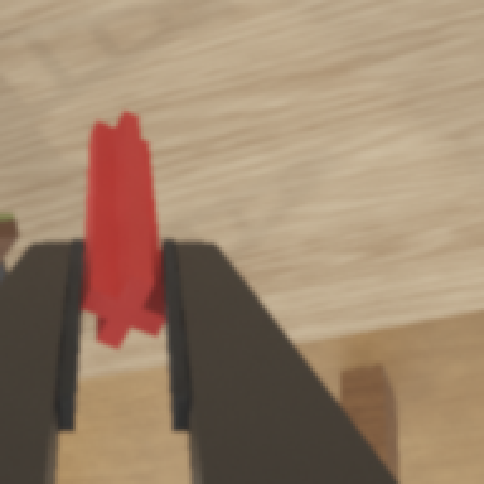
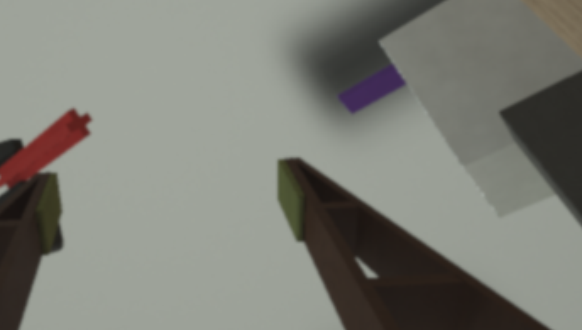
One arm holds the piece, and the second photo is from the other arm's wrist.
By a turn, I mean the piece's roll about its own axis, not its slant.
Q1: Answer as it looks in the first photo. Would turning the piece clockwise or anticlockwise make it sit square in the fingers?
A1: anticlockwise

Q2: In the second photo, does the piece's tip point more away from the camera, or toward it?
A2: toward

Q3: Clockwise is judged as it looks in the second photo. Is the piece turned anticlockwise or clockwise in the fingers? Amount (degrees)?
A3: anticlockwise, 24°
